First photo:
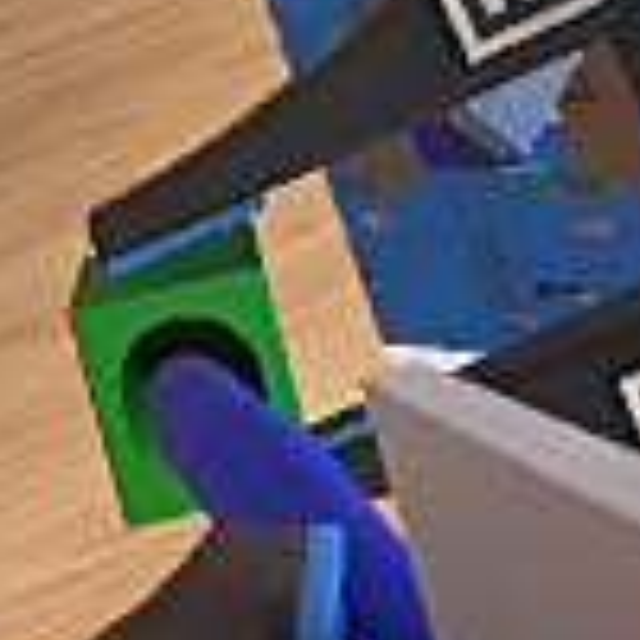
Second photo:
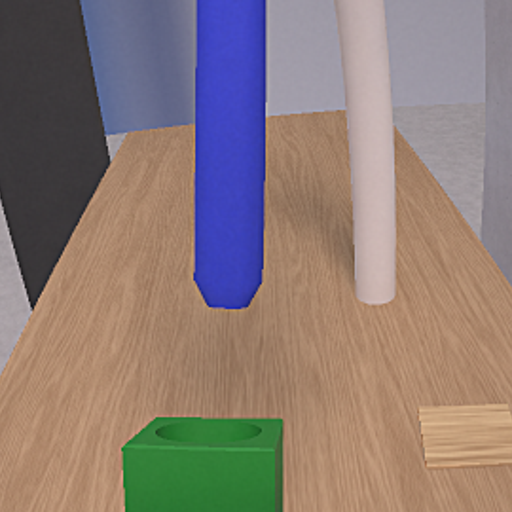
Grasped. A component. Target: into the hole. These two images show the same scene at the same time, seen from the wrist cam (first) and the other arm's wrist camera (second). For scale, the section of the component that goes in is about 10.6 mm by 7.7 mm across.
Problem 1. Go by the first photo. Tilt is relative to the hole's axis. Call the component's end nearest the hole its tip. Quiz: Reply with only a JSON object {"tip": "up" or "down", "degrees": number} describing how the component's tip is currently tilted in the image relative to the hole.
{"tip": "down", "degrees": 5}
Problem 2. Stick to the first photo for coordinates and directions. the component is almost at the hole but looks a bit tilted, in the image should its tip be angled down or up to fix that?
its tip should be angled up.
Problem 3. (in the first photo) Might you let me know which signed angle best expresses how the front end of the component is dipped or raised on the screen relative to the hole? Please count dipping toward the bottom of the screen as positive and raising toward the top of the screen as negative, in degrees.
+5°
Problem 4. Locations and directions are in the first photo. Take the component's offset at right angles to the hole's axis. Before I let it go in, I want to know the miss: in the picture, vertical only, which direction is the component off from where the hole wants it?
Up
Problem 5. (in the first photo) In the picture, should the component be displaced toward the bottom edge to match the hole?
Yes
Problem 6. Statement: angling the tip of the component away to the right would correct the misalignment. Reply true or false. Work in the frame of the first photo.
true
